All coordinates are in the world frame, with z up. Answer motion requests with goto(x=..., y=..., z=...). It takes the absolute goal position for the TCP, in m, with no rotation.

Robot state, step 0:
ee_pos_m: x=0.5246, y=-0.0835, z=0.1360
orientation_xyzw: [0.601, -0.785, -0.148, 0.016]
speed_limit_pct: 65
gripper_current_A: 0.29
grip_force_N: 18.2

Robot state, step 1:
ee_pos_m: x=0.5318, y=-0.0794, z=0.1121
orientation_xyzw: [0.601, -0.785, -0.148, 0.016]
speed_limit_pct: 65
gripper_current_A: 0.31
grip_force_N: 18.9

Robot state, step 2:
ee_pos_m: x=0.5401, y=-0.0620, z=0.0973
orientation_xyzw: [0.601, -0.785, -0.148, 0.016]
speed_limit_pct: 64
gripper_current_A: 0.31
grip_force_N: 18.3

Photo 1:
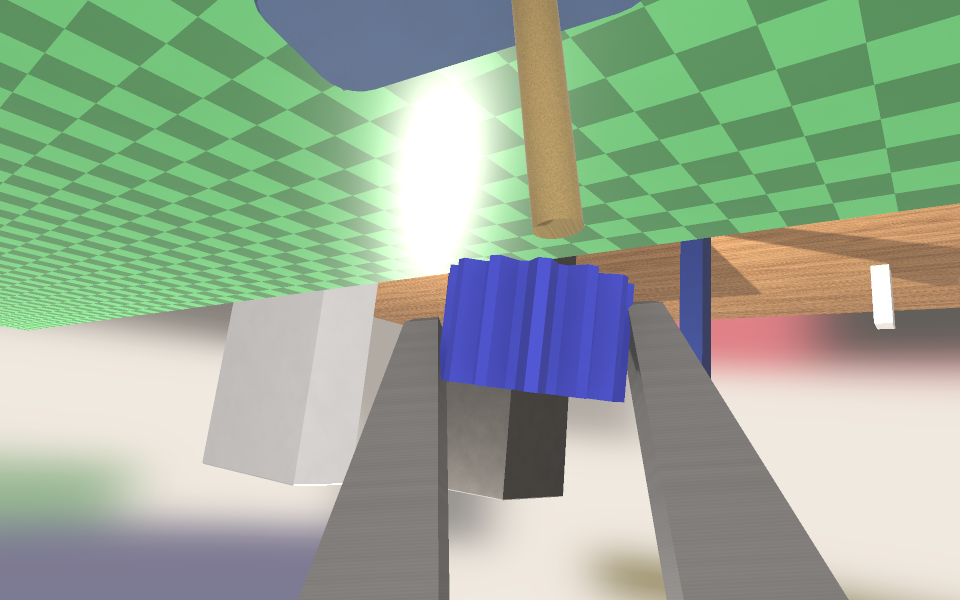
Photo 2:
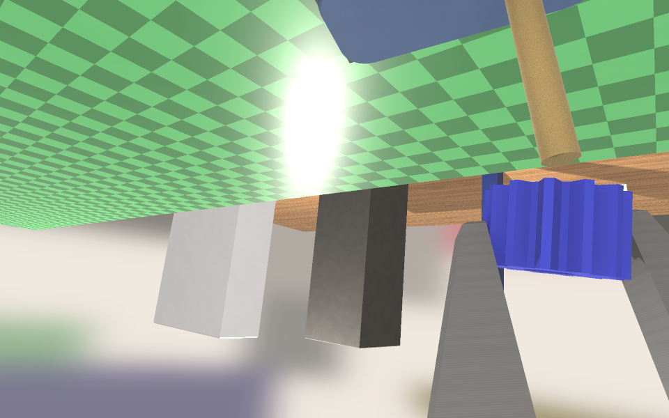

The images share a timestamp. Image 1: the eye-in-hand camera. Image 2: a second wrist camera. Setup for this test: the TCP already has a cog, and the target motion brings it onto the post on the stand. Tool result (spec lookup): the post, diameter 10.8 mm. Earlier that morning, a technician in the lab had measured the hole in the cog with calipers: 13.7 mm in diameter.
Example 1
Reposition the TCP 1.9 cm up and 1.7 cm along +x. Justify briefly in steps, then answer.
Now at x=0.5401, y=-0.0620, z=0.0973
Move by x=0.0170, y=0.0000, z=0.0190
x: 0.5401 + 0.0170 = 0.5571
y: -0.0620 + 0.0000 = -0.0620
z: 0.0973 + 0.0190 = 0.1163
Answer: goto(x=0.5571, y=-0.0620, z=0.1163)
